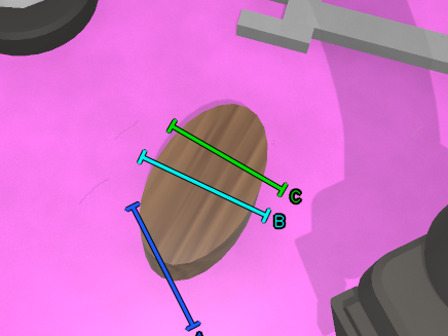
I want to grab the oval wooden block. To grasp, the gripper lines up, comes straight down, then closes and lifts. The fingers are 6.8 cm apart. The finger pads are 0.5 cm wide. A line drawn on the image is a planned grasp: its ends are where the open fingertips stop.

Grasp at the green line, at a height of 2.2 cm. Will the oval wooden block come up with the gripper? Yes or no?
Yes
